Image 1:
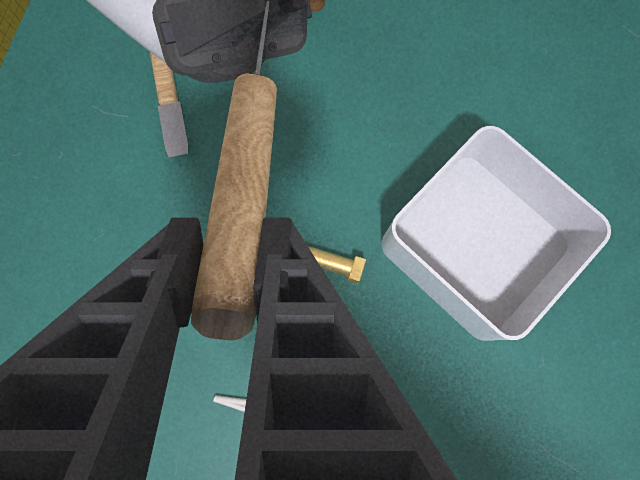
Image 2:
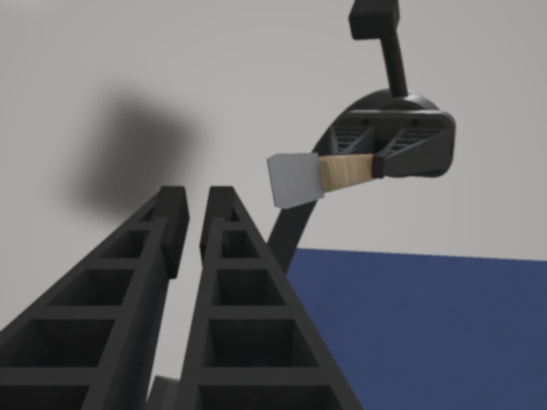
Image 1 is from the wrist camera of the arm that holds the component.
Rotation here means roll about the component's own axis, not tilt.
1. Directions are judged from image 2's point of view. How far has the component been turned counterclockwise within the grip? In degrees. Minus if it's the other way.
13.5

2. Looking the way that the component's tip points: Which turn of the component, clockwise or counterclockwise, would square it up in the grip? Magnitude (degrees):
13.5° counterclockwise

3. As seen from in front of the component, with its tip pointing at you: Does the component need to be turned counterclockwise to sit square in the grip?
No

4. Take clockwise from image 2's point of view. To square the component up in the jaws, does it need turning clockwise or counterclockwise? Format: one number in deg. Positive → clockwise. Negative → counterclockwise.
13.5

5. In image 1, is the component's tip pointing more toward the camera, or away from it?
Away
